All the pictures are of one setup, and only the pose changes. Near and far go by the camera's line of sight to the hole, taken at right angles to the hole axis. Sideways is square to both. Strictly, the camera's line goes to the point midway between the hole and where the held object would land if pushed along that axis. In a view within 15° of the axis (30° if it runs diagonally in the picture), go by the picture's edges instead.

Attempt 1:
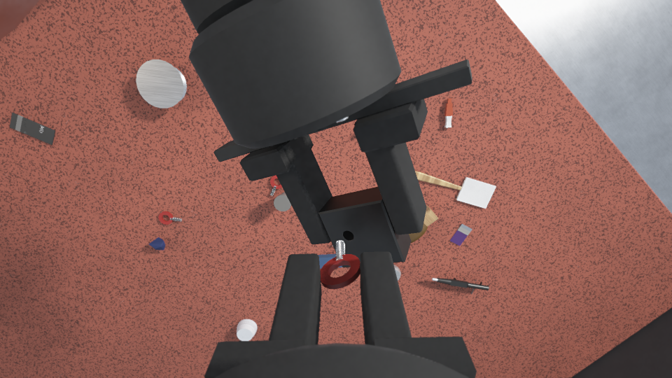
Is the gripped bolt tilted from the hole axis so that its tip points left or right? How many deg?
Left, 18°
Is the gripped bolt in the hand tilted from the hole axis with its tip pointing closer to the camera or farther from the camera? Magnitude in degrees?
Farther, 12°
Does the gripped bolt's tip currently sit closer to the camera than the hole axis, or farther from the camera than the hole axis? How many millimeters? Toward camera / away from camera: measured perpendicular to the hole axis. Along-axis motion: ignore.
Farther, 0.9 mm

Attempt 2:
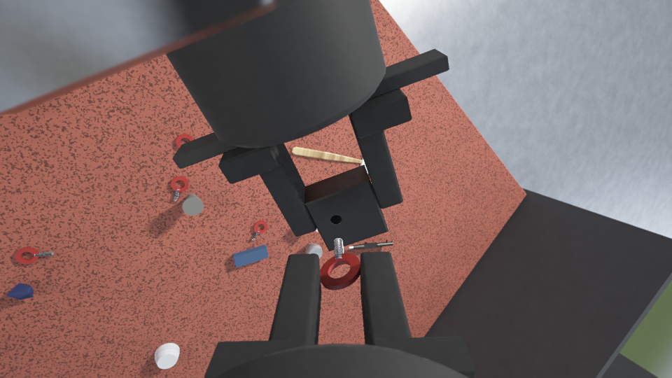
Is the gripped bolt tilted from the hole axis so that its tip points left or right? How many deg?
Right, 1°
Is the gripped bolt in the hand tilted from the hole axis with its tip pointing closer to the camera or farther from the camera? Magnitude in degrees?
Farther, 2°
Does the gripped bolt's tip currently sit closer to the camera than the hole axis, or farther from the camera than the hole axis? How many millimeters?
Farther, 1.2 mm

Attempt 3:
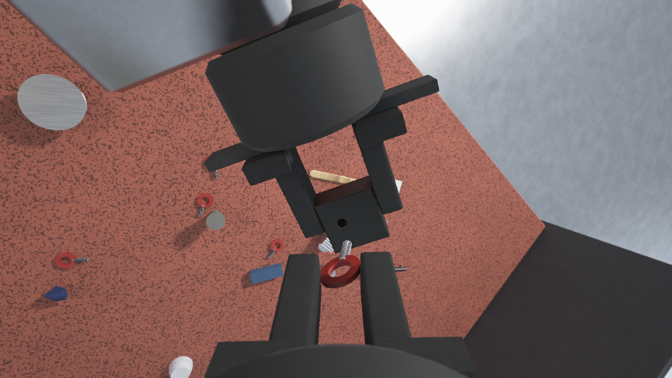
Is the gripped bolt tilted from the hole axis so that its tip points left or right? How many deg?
Right, 10°
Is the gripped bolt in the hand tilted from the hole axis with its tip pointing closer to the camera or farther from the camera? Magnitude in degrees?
Closer, 1°
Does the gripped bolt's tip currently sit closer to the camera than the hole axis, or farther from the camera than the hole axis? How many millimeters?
Closer, 6.2 mm

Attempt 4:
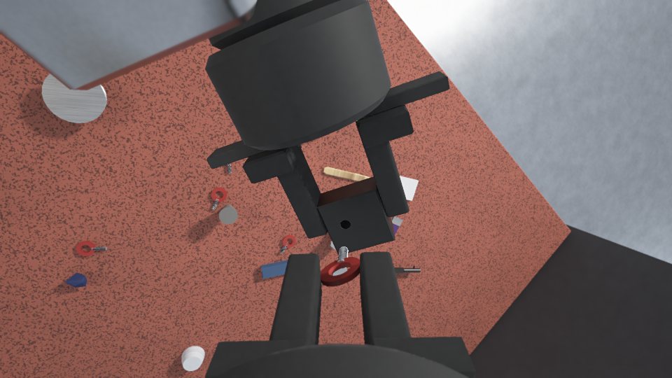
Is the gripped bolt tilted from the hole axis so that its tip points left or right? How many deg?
Right, 1°
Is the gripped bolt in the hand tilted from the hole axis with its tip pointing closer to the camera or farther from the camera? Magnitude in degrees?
Farther, 10°
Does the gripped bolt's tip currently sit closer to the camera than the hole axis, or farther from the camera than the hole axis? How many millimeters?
Closer, 1.3 mm

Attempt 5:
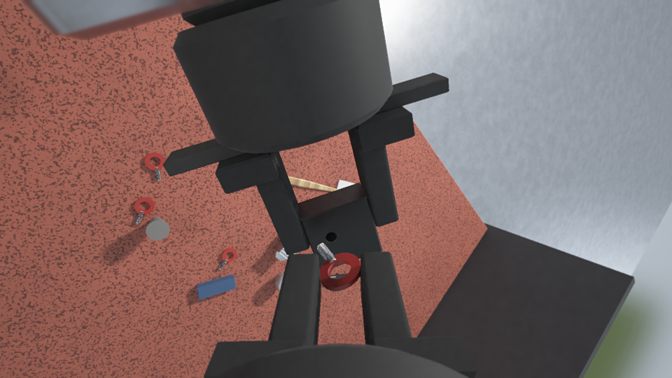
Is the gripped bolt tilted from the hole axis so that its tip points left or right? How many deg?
Left, 17°
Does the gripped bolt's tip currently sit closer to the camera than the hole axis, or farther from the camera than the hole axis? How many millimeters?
Closer, 1.4 mm

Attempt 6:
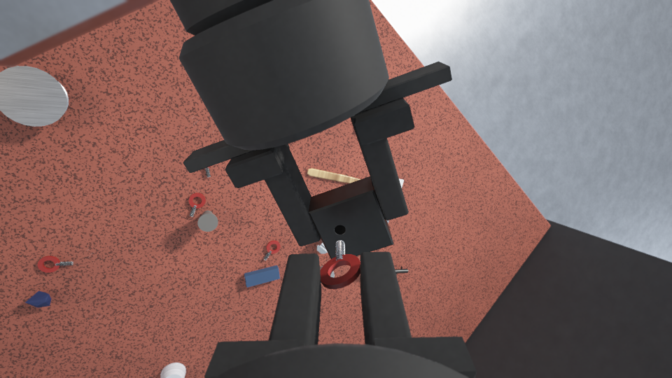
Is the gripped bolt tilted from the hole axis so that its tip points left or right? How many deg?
0°
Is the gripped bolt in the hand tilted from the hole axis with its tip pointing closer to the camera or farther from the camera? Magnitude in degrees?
0°
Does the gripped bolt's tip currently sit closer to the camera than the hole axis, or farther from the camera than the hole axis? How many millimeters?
0.0 mm

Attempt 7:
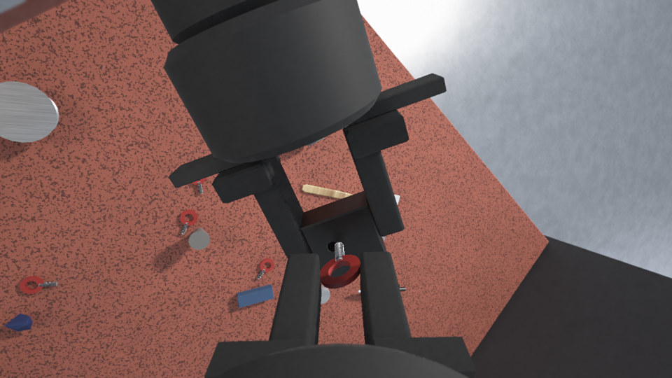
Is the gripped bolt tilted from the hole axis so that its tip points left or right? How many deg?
Left, 1°
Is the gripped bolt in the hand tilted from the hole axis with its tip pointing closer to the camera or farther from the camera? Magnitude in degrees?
0°
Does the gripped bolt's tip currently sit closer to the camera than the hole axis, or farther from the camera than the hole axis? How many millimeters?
Closer, 2.2 mm

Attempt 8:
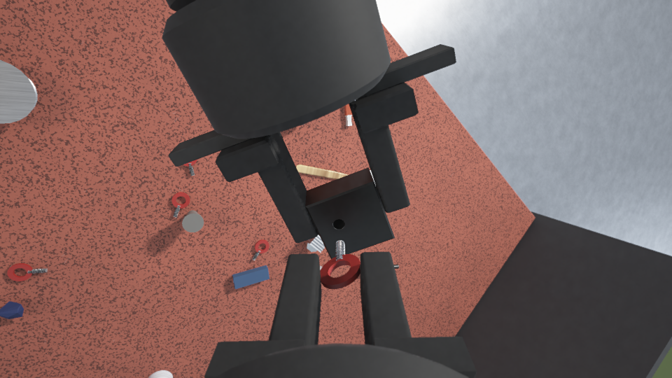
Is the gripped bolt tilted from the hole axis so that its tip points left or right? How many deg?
Right, 3°
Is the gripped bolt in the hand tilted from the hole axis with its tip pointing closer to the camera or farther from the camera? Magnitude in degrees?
Farther, 1°
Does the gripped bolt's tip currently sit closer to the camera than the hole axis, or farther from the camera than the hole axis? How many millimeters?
Farther, 6.4 mm
